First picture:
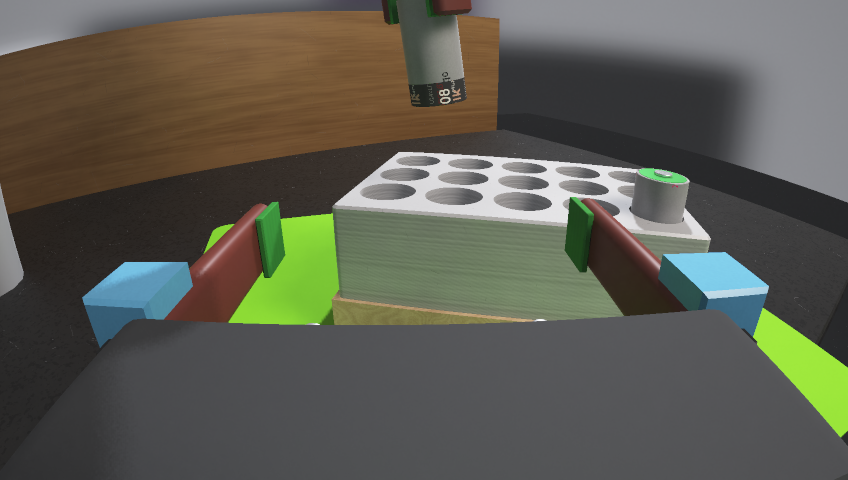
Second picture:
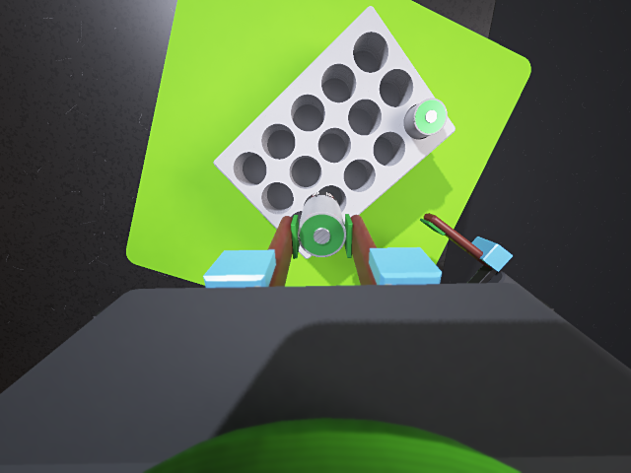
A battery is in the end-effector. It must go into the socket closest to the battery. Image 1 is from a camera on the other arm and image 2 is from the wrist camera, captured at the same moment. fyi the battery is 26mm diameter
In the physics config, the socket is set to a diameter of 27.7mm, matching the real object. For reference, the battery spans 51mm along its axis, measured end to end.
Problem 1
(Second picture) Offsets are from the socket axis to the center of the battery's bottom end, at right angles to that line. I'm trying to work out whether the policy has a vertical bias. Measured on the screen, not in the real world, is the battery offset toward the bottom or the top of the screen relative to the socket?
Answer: Bottom
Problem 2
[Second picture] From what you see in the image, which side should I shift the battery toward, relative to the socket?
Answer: The right
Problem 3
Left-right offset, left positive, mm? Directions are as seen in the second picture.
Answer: 10.6 mm
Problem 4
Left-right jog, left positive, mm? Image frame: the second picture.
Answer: -10.6 mm
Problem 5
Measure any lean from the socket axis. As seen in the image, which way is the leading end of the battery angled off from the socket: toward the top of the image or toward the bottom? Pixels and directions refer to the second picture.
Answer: top
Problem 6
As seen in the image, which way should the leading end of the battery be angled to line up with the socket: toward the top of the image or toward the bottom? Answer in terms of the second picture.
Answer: bottom
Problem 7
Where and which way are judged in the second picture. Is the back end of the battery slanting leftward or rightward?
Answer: It slants leftward.
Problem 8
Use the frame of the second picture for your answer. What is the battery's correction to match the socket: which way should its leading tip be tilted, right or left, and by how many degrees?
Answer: Left, 2.7 degrees
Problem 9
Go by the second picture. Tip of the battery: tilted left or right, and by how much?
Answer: Right by 2.7°
